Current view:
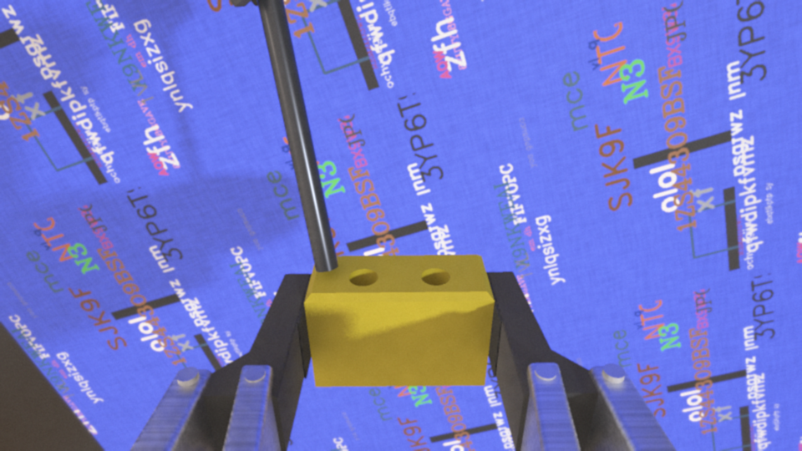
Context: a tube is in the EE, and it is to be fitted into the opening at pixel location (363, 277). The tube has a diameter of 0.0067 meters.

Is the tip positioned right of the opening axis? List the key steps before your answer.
Tip at (327, 268), opening at (363, 277)
Gap along the axis ≈ 2.2 mm
Pushed straight in, it lands at (327, 274)
Its miss has a component of 35.4 px left
Scale that way ≈ 3.43 px/mm
Offset = 35.4 / 3.43 = 10.3 mm
So: No
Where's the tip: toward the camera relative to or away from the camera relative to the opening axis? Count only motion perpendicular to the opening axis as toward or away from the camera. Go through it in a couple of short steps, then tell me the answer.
Tip at (327, 268), opening at (363, 277)
Gap along the axis ≈ 2.2 mm
Pushed straight in, it lands at (327, 274)
Its miss has a component of 6.4 px away from the camera
Scale that way ≈ 1.98 px/mm
Offset = 6.4 / 1.98 = 3.2 mm
So: Away
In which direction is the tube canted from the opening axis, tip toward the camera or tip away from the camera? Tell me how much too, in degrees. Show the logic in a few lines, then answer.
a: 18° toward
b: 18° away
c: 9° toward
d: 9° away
If it were straight, the tube would be seen about 56° from end-on
It's seen about 74° from end-on
Its rear end leans 74 - 56 = 18° away from the camera, so its tip points toward the camera
So: a
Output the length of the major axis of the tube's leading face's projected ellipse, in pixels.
23
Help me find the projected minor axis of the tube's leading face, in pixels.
6
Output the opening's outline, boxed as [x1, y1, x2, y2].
[348, 269, 378, 286]
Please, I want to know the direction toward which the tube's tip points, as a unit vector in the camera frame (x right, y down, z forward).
[0.17, 0.96, 0.23]
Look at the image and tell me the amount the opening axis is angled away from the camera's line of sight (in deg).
54
